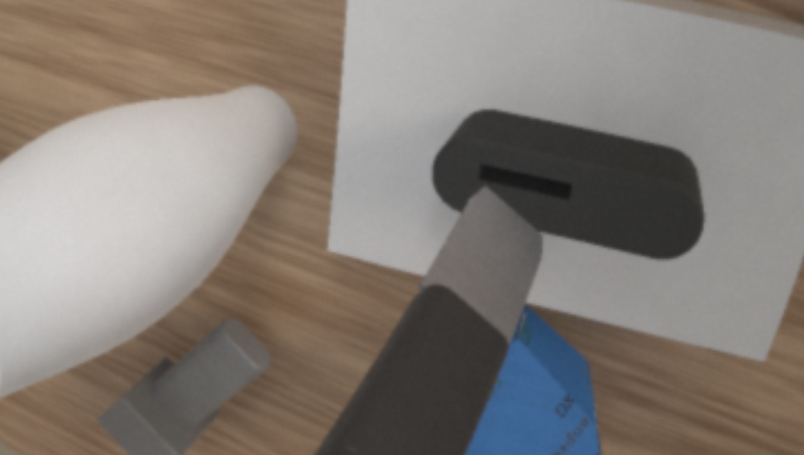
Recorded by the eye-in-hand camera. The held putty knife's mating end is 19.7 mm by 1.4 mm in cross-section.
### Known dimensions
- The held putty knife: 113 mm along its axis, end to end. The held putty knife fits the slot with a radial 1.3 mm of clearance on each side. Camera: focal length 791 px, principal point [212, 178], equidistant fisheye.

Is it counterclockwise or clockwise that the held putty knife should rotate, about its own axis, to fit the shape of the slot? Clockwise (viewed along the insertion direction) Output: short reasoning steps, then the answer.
Across its leading end, its midline runs from [484, 186] to [541, 236]
Matched to the slot, that would run from [476, 203] to [550, 221]
So it's rolled about 31° clockwise
Answer: counterclockwise

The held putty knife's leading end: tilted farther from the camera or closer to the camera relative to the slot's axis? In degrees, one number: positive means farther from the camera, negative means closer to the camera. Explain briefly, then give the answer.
If it were straight, the held putty knife would be seen about 24° from end-on
It's seen about 30° from end-on
Its rear end leans 30 - 24 = 6° farther from the camera, so its leading end points closer to the camera
Answer: -6

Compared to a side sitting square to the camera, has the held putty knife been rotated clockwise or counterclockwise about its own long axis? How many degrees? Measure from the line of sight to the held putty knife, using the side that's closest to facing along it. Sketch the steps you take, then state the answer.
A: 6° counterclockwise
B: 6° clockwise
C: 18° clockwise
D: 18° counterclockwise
Across its leading end, its midline runs from [484, 186] to [541, 236]
Square to the camera, that would run from [478, 196] to [548, 228]
So it's rolled about 18° clockwise
Answer: C

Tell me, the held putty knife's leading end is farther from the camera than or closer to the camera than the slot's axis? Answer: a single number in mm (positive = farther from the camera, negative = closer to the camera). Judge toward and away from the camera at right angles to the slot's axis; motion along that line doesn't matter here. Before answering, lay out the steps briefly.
Leading end at [513, 211], slot at [524, 181]
Gap along the axis ≈ 13.7 mm
Pushed straight in, it lands at [523, 189]
Its miss has a component of 7.9 px farther from the camera
Scale that way ≈ 4.01 px/mm
Offset = 7.9 / 4.01 = 2.0 mm
Answer: 2.0

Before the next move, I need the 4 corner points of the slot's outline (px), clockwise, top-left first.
[480, 163], [572, 184], [569, 200], [477, 179]

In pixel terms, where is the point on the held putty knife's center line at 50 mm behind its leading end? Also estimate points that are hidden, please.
[448, 349]

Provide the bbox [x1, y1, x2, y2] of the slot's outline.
[477, 163, 572, 200]

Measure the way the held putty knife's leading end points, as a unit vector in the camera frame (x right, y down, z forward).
[0.52, -0.42, 0.75]

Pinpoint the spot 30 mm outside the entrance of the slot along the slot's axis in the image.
[501, 233]

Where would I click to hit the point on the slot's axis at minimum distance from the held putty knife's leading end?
[515, 203]
